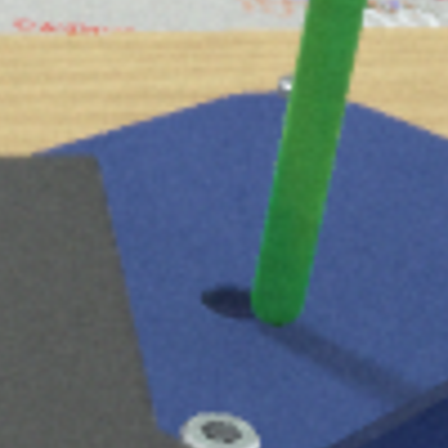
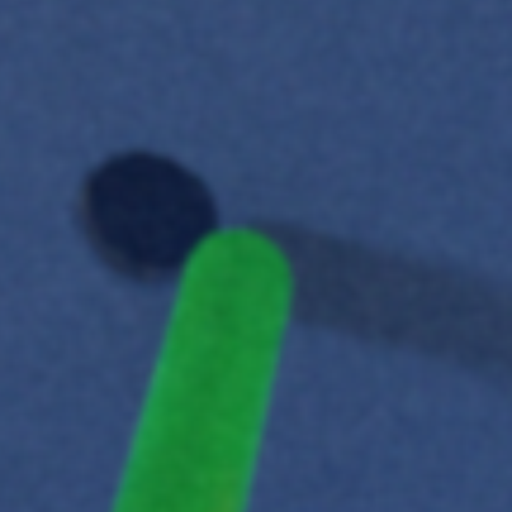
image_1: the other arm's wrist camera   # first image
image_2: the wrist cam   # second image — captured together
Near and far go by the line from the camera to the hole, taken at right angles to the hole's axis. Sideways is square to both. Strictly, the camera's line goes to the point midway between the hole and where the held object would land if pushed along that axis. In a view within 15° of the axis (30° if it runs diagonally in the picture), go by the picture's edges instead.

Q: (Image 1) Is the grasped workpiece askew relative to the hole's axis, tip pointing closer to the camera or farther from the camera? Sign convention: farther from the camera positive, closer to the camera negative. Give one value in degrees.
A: 0

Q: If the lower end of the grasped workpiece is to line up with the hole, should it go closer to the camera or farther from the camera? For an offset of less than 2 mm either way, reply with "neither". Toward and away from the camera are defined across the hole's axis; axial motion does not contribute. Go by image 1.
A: Farther
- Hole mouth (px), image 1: (238, 302)
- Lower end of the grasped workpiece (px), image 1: (273, 322)
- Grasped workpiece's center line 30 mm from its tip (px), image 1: (331, 33)
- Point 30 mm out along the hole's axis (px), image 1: (291, 17)
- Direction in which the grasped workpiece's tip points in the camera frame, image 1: [-0.12, 0.87, 0.48]
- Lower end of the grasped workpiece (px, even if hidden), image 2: (244, 260)
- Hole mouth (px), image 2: (148, 224)
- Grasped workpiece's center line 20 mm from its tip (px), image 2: (191, 465)
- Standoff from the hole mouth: 0 mm
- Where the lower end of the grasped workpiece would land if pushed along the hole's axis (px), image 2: (244, 259)
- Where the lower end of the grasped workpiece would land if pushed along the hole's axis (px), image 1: (272, 323)

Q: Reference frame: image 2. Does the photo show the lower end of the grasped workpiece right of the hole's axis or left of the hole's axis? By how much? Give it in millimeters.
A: Right, 5 mm

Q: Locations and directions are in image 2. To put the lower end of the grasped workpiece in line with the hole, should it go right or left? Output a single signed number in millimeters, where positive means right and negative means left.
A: -5
